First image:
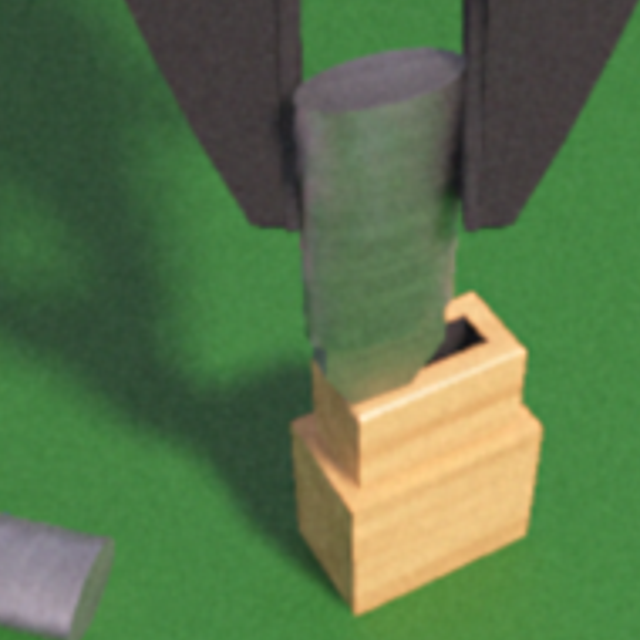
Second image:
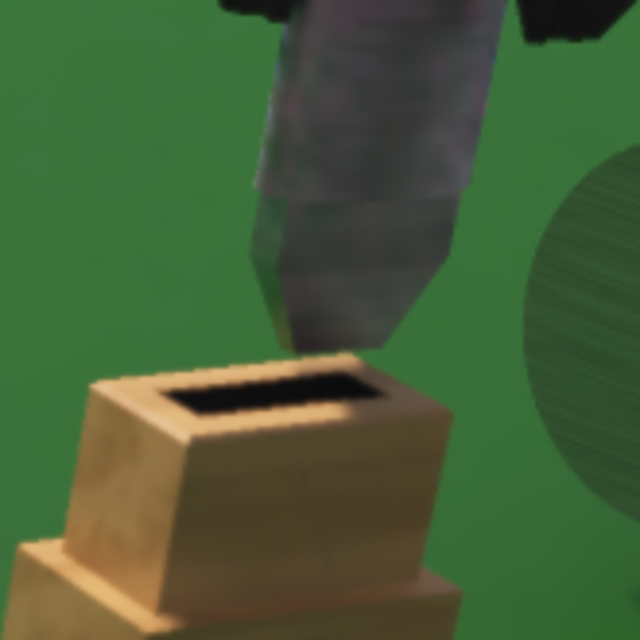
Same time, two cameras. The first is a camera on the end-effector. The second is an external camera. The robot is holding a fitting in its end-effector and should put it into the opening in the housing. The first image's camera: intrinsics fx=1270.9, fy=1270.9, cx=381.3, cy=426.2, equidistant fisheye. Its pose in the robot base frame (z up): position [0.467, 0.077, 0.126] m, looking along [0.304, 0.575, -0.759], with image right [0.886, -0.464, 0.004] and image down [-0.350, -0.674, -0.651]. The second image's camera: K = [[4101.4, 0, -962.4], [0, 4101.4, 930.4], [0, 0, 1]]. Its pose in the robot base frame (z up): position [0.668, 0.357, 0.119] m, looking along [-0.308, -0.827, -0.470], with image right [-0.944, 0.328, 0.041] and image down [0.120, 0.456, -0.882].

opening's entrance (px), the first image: (419, 351)
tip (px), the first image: (378, 390)
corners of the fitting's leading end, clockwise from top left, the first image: (346, 396), (403, 374), (411, 385), (353, 406)
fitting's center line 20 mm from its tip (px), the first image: (380, 239)
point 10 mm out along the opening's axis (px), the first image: (421, 280)
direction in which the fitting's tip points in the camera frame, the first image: [-0.01, 0.64, 0.76]
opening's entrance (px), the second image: (272, 393)
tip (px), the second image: (331, 347)
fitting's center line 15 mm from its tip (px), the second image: (375, 116)
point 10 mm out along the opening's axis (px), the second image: (302, 239)
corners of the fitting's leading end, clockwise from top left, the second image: (280, 347), (367, 340), (381, 348), (294, 355)
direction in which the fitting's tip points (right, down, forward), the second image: [-0.04, 0.89, 0.46]
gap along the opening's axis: 1.1 mm
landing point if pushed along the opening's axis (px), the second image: (327, 364)
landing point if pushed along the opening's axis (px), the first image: (378, 397)

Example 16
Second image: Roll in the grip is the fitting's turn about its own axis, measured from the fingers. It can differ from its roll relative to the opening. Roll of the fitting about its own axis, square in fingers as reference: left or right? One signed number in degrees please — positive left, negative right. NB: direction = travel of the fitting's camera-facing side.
-26.9

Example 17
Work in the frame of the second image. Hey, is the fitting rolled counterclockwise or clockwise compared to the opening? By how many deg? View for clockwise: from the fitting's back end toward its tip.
2.7 deg clockwise

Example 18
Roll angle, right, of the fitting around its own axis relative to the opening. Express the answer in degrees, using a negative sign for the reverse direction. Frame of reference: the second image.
-2.7

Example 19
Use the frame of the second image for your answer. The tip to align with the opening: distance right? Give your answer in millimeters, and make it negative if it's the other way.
-2.9

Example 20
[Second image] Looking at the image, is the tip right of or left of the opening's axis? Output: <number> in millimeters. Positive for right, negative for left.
2.9

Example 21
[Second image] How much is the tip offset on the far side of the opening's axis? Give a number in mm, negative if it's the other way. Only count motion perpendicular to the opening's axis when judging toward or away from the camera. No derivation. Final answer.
7.1

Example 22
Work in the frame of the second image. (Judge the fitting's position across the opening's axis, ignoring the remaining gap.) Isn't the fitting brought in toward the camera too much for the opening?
No
